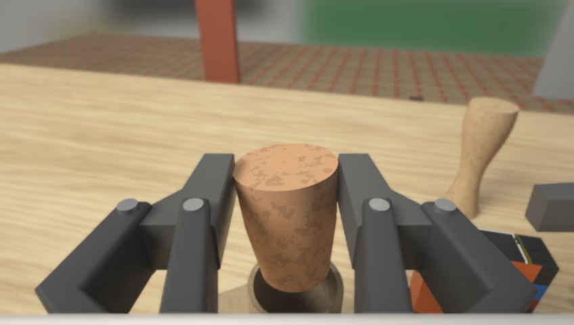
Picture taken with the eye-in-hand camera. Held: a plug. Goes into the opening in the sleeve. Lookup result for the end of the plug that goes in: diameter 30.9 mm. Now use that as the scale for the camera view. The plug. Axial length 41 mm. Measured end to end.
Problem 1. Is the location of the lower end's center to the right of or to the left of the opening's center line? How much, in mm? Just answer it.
0 mm
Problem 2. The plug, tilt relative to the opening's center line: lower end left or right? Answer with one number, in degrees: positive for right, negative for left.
5
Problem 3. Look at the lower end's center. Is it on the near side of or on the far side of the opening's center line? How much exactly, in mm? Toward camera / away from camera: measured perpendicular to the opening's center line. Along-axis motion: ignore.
0 mm
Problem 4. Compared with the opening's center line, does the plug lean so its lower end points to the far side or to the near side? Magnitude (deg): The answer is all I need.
5 deg to the near side
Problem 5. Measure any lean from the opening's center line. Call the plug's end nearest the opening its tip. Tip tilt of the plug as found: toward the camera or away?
As found, the tip is tilted 5° toward the camera.
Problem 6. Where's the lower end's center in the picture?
(295, 264)
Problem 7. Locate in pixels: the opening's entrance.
(295, 282)
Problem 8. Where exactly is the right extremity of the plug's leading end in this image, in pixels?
(329, 263)
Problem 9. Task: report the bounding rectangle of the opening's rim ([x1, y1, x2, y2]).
[253, 251, 337, 322]
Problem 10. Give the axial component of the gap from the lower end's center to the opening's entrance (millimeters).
9
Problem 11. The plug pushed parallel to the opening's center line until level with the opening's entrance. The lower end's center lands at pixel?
(294, 281)
